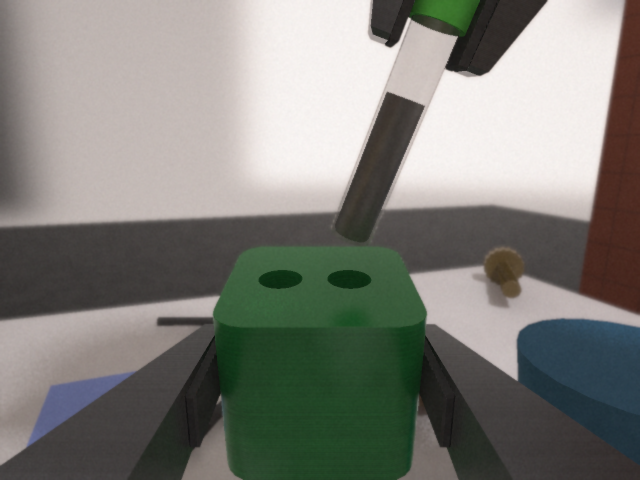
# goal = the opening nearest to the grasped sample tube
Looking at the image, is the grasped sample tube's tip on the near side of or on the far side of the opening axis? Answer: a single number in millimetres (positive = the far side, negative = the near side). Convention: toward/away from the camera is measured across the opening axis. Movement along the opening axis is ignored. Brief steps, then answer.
Tip at (349, 237), opening at (349, 278)
Gap along the axis ≈ 12.0 mm
Pushed straight in, it lands at (348, 279)
Its miss has a component of 0.2 px to the near side
Scale that way ≈ 1.57 px/mm
Offset = 0.2 / 1.57 = 0.1 mm
So: -0.1
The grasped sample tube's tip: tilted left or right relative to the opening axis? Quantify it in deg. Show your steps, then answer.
Tip at (349, 237)
50 mm back along its center line: (430, 37)
If it were straight, that would be at (355, 23)
The difference has a component of 76.6 px right
At about 4.59 px/mm, that's 76.6 / 4.59 = 16.7 mm
Its back end leans asin(16.7 / 50) = 20° that way, so its tip points left
So: Left, 20°
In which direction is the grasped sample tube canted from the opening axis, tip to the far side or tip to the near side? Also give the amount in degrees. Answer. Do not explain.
0°
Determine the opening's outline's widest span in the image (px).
44 px
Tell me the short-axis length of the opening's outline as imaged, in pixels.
19 px
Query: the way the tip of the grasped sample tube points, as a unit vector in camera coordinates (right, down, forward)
[-0.33, 0.88, 0.34]
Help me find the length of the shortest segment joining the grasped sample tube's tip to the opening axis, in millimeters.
0.2 mm
